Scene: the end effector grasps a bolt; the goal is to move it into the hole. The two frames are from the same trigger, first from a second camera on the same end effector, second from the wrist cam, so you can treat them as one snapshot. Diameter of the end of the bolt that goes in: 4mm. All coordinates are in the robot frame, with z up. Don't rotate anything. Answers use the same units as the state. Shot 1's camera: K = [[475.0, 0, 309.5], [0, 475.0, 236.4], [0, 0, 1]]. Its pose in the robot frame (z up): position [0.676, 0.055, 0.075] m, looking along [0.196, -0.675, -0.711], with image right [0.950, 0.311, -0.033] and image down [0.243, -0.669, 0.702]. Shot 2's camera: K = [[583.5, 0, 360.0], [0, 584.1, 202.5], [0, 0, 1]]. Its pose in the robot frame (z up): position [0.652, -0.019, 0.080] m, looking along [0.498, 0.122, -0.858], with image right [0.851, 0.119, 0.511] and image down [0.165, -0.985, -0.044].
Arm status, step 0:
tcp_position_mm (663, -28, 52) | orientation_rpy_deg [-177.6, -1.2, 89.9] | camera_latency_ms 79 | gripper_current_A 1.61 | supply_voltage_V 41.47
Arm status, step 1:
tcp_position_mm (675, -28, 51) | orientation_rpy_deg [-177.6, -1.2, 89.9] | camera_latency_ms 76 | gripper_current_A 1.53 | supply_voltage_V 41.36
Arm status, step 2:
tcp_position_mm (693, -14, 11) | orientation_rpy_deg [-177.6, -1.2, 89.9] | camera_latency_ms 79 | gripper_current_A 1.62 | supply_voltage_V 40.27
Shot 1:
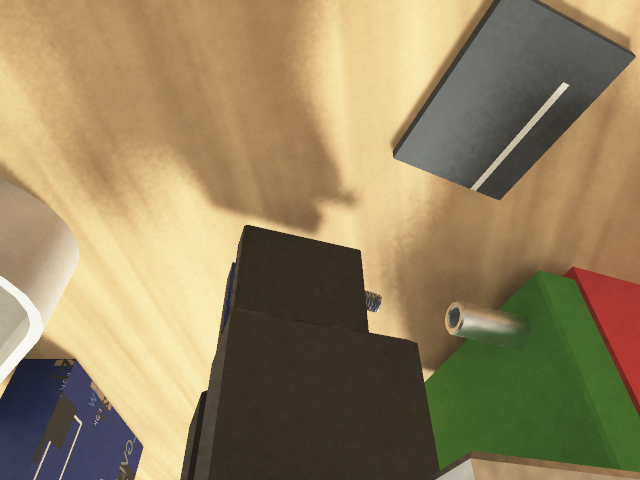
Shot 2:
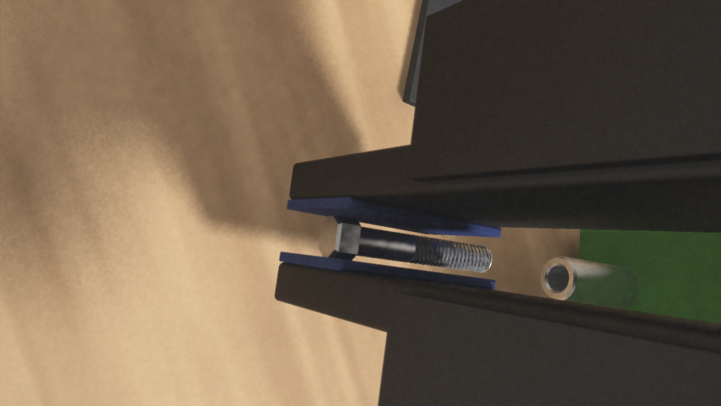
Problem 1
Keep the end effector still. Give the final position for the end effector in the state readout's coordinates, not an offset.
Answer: (693, -14, 11)

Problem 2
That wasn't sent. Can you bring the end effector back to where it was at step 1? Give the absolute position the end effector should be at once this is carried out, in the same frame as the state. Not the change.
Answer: (675, -28, 51)

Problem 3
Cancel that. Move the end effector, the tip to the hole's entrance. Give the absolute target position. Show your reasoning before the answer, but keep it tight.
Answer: Now at (693, -14, 11)
Move by (18, -1, -2)
x: 693 + 18 = 711
y: -14 - 1 = -15
z: 11 - 2 = 9
So: (711, -15, 9)
